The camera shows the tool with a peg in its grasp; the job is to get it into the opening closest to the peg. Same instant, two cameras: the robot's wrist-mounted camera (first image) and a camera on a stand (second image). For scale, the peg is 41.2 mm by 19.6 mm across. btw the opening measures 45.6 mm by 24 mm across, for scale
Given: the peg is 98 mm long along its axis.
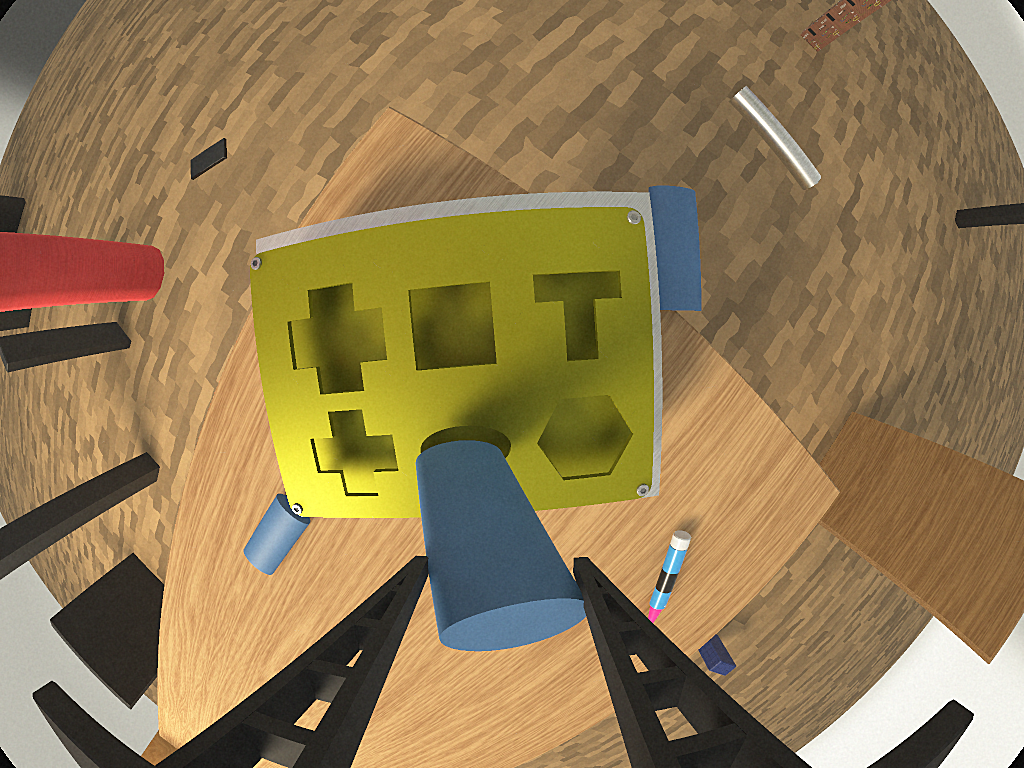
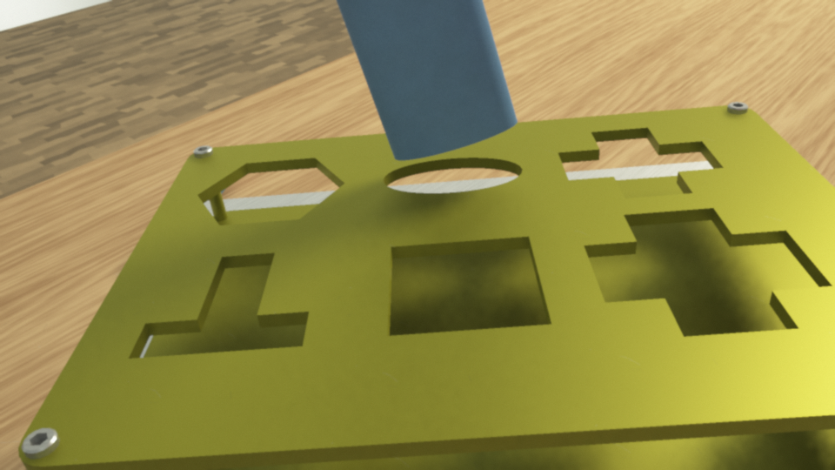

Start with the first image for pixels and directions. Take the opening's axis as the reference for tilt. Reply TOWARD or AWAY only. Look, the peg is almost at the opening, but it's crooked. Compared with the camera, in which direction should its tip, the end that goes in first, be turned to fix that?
AWAY
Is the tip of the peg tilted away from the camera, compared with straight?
No
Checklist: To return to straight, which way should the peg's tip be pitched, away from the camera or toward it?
The tip should be pitched 2° away from the camera.
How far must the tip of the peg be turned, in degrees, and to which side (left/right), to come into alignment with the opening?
16 degrees, right
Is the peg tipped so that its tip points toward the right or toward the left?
Its tip points toward the left.
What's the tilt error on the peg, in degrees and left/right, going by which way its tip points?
16° left
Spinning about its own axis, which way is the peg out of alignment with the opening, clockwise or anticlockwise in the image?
It's out clockwise.
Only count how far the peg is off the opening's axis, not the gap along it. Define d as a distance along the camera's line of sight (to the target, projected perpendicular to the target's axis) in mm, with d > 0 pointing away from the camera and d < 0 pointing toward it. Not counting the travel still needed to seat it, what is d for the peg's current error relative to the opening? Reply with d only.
1
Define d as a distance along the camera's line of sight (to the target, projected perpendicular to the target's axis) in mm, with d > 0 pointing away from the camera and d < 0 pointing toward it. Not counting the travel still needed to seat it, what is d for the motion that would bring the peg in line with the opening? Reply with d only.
-1
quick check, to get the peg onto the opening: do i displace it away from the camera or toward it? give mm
toward the camera, 1 mm
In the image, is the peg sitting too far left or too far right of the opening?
Left
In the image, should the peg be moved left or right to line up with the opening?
Right
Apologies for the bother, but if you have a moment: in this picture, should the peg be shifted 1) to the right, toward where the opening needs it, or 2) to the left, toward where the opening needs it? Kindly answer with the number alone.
1
